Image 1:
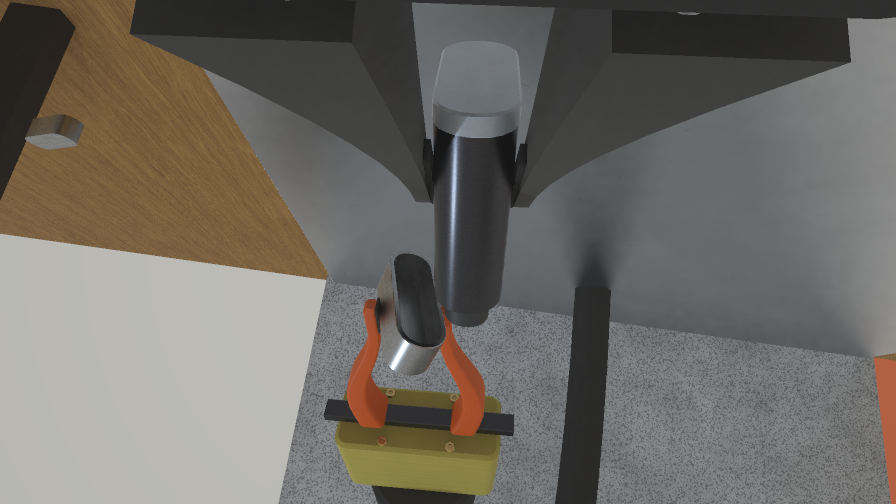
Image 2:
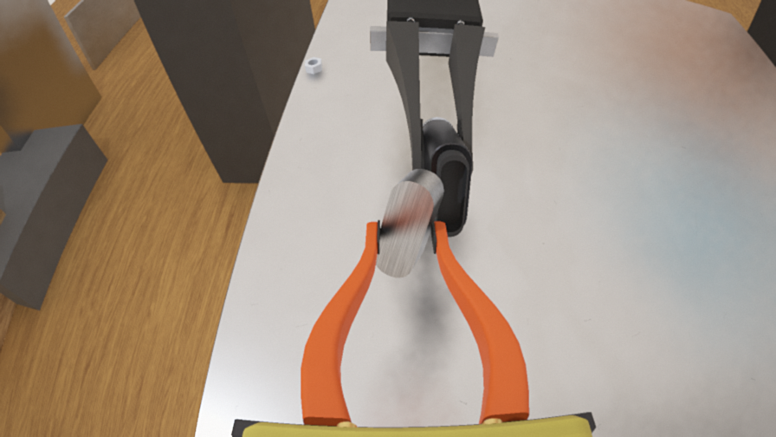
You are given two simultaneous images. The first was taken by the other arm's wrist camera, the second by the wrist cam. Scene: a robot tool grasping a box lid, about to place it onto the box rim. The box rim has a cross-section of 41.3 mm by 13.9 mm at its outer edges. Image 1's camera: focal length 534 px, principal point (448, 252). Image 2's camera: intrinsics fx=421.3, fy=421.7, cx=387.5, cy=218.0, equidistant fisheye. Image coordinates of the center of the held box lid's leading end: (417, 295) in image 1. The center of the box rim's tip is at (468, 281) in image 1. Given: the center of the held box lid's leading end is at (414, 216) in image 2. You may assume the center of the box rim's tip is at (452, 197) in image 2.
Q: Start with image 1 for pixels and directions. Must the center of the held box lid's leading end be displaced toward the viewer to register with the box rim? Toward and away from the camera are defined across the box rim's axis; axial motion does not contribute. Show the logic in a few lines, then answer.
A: Image 1: leading end at (417, 295), box rim at (468, 281)
Image 2: leading end at (414, 216), box rim at (452, 197)
Let g be the gap along the axis, d the offset away from image 1's camera, and s the offset to the right in image 1
s ≈ -18.0 mm
In image 1 it looks 5.9 mm out along the axis: 0.73 g - 0.68 d - 0.05 s = 5.9
In image 2 it looks 1.9 mm out along the axis: 0.4 g + 0.81 d + 0.43 s = 1.9
Solving: g = 12.3 mm, d = 5.8 mm
=> yes
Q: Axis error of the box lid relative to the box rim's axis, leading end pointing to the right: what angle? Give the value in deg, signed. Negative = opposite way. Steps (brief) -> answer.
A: Leading end at (417, 295)
10 mm back along its center line: (408, 312)
If it were straight, that would be at (417, 314)
The difference has a component of 9.5 px to the left
At about 2.68 px/mm, that's 9.5 / 2.68 = 3.5 mm
Its back end leans asin(3.5 / 10) = 20° that way, so its leading end points to the right
=> 20
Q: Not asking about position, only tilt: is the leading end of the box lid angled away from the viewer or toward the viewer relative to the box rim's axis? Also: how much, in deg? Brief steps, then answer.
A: Leading end at (417, 295)
10 mm back along its center line: (408, 312)
If it were straight, that would be at (417, 314)
The difference has a component of 0.7 px away from the viewer
At about 1.96 px/mm, that's 0.7 / 1.96 = 0.4 mm
Its back end leans asin(0.4 / 10) = 2° that way, so its leading end points toward the viewer
=> 2° toward
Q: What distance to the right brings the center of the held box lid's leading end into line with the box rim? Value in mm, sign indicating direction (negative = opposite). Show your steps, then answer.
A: Leading end at (417, 295), box rim at (468, 281)
Gap along the axis ≈ 12.4 mm
Pushed straight on, it lands at (416, 269)
Its miss has a component of 52.4 px to the left
Scale that way ≈ 2.92 px/mm
Offset = 52.4 / 2.92 = 17.9 mm
=> 17.9
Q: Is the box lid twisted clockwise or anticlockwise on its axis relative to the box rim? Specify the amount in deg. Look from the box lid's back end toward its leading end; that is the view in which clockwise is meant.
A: 14° clockwise
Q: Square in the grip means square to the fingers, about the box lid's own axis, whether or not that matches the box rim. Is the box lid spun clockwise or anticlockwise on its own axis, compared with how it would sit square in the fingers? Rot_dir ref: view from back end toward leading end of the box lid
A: clockwise
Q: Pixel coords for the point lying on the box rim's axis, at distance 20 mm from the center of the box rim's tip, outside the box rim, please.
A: (466, 321)
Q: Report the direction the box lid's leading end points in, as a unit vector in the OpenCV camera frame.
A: [0.37, -0.69, -0.62]
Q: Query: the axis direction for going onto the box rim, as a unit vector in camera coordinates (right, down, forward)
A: [0.01, -0.77, -0.64]
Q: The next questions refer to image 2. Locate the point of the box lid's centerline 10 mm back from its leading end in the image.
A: (406, 225)
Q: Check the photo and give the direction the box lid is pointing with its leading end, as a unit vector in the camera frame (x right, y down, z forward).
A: [0.36, -0.39, 0.85]
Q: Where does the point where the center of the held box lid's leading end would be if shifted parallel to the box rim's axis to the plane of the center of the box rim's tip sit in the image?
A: (412, 205)
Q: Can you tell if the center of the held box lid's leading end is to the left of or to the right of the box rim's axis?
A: left
